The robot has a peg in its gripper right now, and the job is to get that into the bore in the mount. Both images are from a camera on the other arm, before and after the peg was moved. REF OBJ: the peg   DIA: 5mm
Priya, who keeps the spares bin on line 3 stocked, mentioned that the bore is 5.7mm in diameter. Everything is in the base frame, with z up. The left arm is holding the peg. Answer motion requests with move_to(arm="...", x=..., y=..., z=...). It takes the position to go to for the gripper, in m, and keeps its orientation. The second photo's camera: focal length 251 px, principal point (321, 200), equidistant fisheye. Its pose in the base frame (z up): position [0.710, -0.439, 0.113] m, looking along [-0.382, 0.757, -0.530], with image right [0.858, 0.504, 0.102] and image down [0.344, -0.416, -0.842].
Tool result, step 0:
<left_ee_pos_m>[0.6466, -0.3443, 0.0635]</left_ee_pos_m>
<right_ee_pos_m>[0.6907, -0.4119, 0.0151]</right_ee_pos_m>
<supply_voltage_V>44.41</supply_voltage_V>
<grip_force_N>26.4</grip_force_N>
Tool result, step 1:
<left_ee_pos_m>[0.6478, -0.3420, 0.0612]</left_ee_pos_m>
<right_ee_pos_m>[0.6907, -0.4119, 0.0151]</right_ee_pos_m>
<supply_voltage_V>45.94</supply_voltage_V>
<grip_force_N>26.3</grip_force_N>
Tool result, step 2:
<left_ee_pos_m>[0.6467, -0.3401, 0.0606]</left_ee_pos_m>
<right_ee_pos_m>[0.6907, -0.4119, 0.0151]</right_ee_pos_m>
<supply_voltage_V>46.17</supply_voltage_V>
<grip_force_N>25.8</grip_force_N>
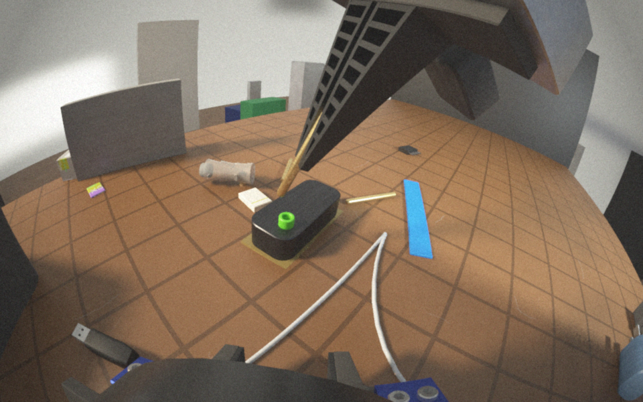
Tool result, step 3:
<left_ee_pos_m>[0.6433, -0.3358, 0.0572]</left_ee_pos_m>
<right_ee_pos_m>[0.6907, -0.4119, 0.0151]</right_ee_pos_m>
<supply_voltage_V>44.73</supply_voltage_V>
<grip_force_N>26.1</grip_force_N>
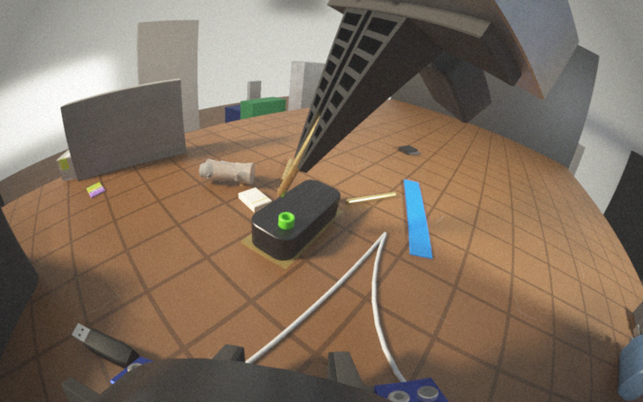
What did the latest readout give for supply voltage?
44.73 V
